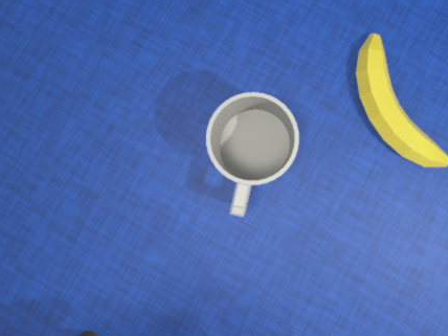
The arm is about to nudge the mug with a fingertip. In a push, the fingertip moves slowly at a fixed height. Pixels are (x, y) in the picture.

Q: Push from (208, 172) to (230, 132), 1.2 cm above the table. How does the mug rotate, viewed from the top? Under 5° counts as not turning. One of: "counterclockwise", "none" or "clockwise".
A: clockwise
